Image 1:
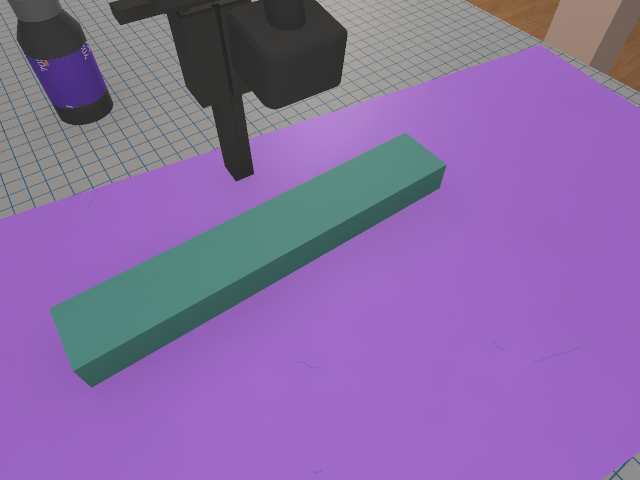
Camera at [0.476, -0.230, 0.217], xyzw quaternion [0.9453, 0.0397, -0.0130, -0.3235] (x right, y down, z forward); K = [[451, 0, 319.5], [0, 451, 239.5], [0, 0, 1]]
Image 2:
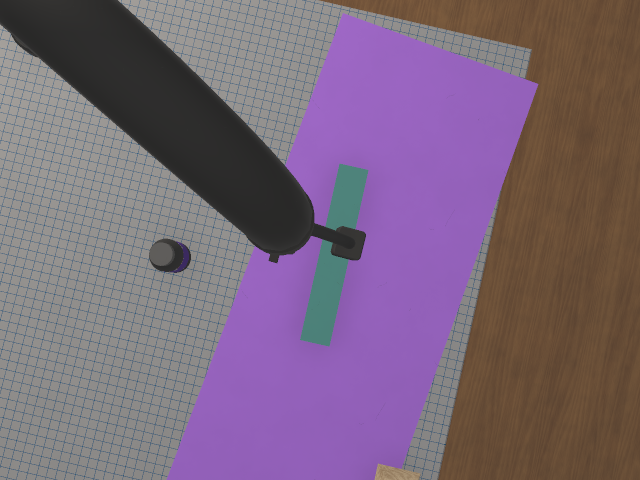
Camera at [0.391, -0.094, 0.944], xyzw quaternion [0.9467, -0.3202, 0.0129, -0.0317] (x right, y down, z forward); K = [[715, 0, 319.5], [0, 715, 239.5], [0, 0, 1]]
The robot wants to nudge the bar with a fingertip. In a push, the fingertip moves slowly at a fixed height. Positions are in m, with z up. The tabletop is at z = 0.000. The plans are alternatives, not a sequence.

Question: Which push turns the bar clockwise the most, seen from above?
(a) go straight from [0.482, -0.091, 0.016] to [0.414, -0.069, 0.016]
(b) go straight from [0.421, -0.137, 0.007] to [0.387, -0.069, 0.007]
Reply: (b)
